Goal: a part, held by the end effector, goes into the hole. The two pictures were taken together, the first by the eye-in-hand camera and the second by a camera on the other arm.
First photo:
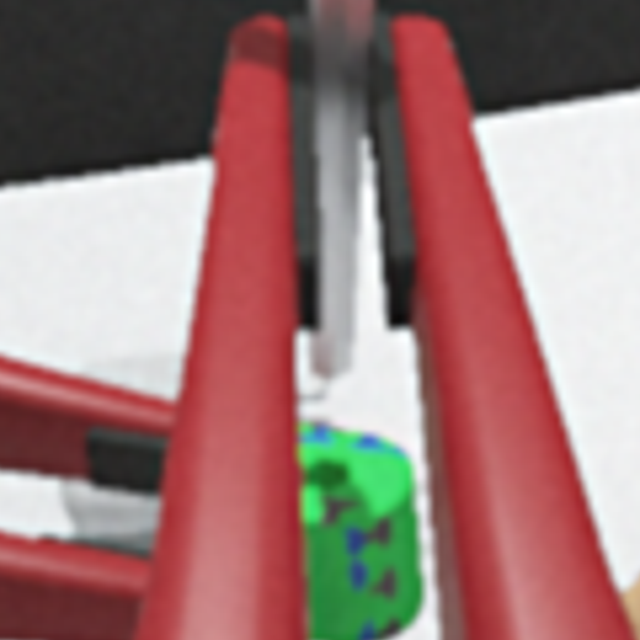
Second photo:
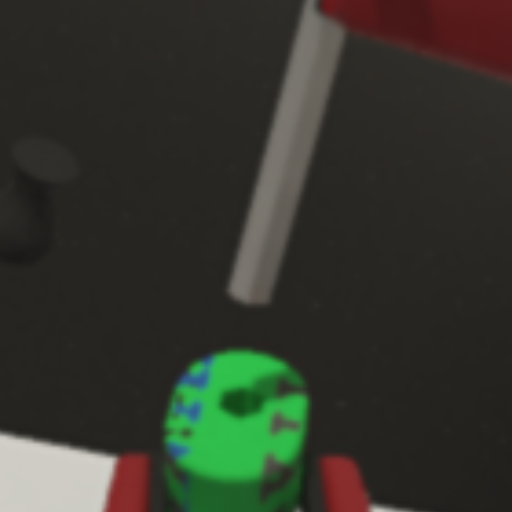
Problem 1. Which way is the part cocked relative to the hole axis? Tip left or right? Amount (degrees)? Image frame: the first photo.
left, 6 degrees

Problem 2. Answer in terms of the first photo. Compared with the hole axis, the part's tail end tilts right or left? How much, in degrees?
right, 6 degrees

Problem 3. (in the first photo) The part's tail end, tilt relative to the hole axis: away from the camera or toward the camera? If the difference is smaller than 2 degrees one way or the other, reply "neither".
toward

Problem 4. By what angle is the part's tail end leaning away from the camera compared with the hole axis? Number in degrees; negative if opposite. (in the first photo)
-15

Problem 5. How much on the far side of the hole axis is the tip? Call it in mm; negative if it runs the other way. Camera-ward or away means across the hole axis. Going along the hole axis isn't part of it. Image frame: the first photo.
-1.0

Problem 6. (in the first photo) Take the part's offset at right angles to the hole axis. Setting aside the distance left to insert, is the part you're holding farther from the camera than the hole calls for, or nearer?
Nearer

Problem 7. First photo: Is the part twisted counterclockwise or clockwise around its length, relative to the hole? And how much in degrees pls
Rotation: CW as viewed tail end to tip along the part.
clockwise, 2 degrees

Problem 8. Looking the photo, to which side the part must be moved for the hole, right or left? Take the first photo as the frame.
Left
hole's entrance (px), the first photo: (325, 472)
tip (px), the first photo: (329, 364)
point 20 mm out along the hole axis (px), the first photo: (306, 313)
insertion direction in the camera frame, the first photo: [0.11, 0.94, 0.32]
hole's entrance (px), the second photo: (241, 400)
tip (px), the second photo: (249, 295)
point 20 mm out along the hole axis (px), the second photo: (246, 264)
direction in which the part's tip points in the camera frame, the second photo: [-0.20, 0.83, 0.51]
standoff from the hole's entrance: 14.3 mm
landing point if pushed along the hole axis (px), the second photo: (245, 390)
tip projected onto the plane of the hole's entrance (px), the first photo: (342, 475)
